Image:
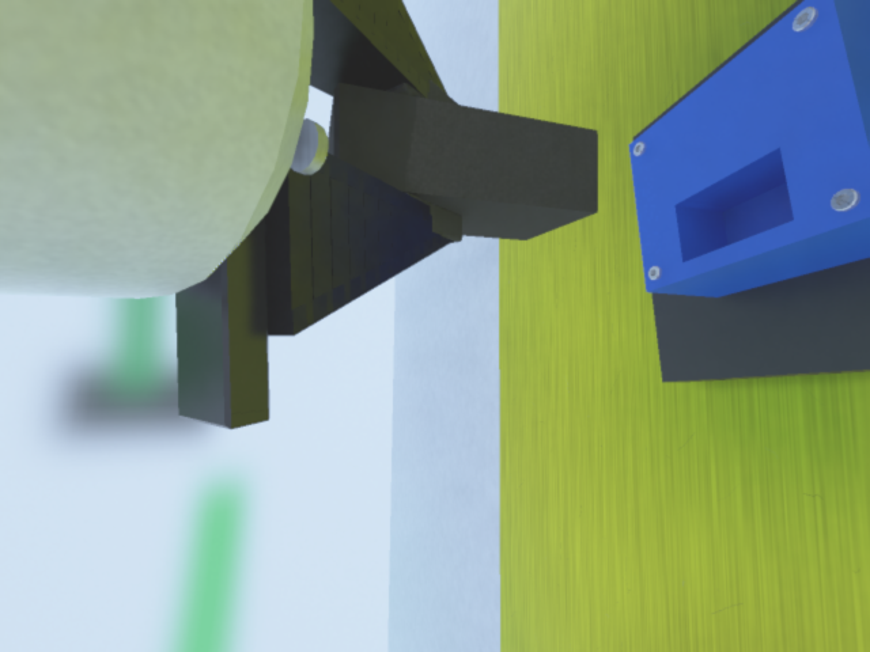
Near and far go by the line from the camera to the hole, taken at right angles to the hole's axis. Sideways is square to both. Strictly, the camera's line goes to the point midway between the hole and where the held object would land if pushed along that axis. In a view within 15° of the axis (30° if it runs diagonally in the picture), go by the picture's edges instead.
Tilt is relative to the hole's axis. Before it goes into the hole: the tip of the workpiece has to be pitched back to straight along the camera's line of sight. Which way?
Toward the lens
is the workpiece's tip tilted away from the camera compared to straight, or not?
yes
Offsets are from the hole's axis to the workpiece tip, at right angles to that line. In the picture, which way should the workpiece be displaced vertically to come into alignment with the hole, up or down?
Up
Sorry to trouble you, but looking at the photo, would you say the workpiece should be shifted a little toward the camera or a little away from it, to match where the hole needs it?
toward
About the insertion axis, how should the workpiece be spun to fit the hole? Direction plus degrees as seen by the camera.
CCW 10°
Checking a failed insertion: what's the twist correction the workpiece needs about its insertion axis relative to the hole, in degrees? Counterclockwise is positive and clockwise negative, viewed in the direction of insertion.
10°
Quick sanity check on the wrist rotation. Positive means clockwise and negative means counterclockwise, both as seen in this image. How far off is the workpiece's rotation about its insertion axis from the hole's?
10°
